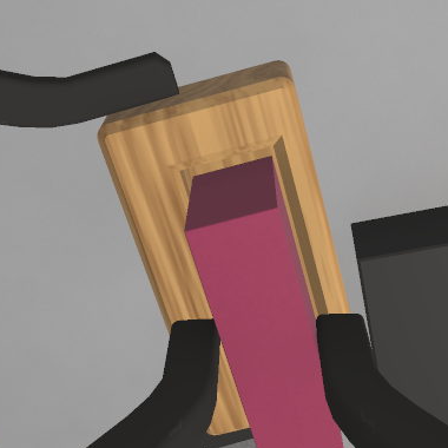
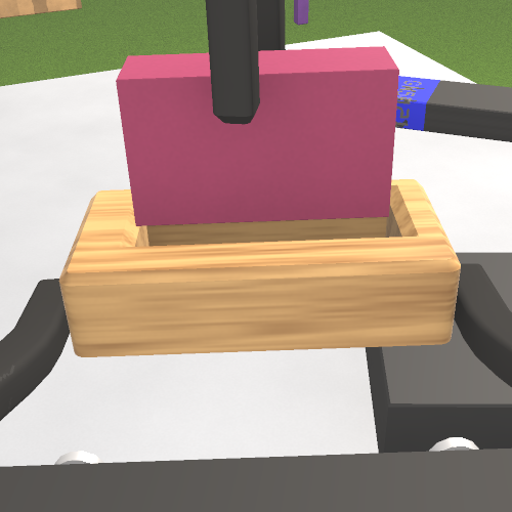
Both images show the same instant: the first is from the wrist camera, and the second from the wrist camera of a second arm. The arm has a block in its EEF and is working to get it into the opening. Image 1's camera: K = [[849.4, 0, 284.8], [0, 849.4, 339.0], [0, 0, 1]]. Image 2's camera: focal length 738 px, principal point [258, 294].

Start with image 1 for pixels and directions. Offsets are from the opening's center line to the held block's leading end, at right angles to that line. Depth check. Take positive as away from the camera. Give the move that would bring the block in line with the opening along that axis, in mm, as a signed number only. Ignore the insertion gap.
+1.2
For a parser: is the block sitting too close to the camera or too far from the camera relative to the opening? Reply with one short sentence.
It is too close to the camera.
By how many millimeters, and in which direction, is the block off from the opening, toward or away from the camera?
1.2 mm toward the camera
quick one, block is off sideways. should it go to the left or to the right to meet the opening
to the left
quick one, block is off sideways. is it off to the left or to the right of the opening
to the right
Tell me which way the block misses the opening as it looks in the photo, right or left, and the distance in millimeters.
Right, 0.8 millimeters
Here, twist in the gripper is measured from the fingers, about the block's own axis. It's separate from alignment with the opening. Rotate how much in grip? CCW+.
-13°
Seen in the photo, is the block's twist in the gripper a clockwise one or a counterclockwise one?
It's a counterclockwise twist.
